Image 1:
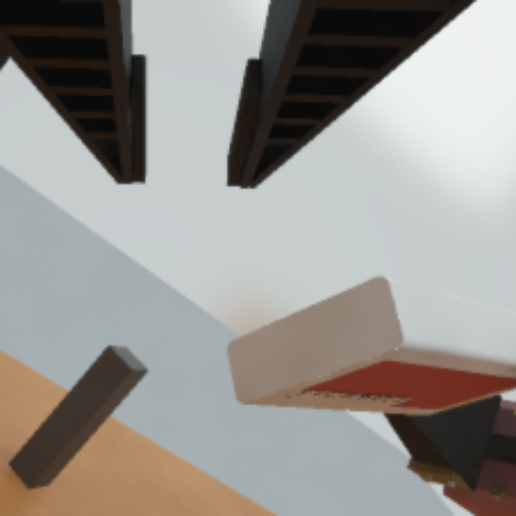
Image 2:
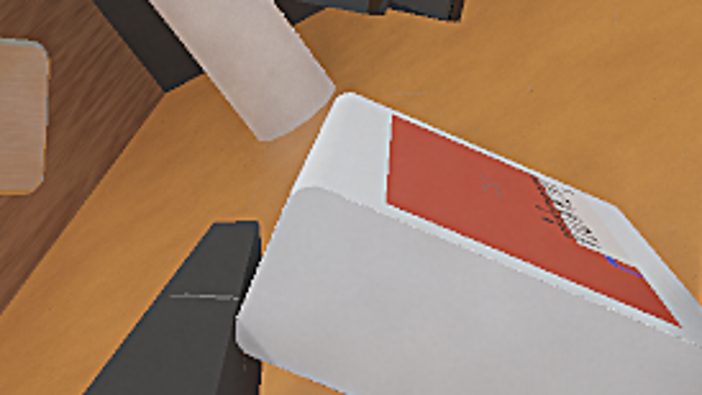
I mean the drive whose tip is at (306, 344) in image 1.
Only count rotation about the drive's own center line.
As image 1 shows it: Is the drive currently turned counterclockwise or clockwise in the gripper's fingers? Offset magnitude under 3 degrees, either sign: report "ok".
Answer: Counterclockwise
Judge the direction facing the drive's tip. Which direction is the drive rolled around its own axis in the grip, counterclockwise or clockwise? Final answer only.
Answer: Counterclockwise
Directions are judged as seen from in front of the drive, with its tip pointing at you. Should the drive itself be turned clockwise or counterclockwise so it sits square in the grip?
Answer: Clockwise
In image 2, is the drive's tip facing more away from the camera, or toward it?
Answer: Away
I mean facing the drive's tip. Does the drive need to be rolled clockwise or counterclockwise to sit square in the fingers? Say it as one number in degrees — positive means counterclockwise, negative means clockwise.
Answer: -25
